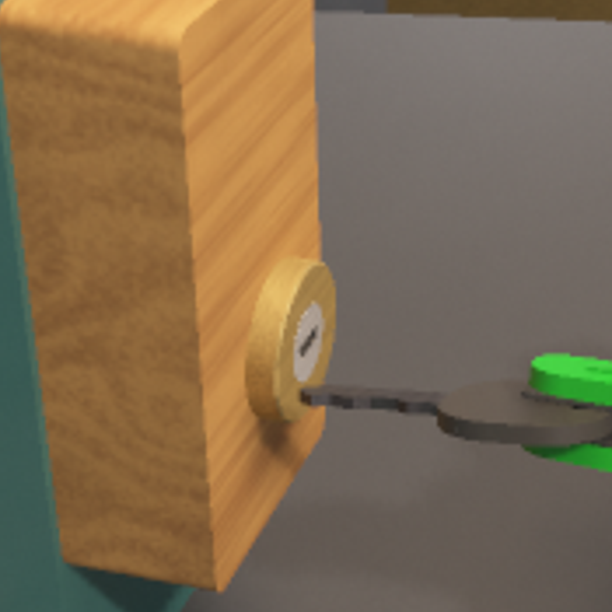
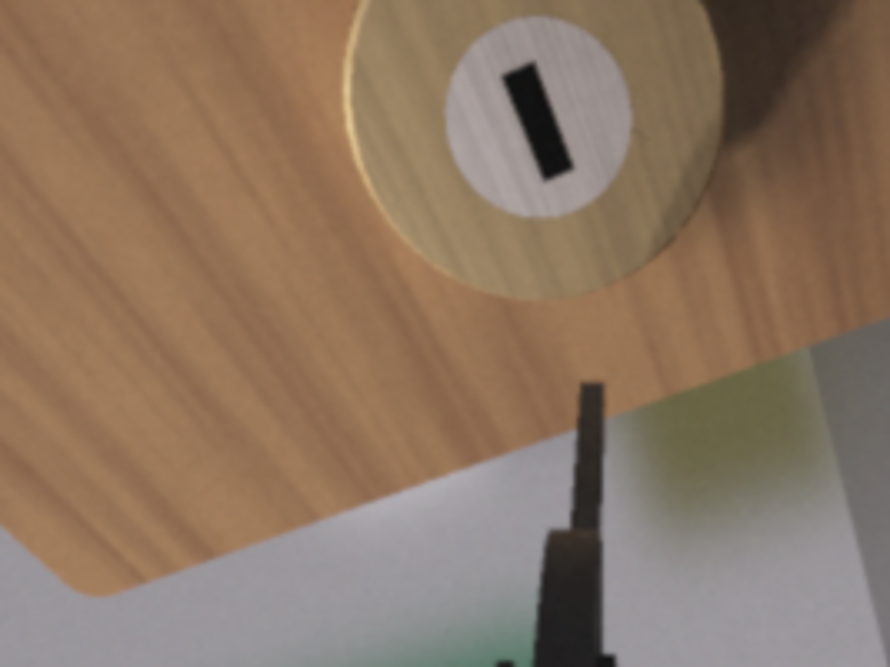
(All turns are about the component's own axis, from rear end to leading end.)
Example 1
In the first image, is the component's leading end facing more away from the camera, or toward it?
Away
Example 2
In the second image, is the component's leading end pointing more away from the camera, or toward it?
Away
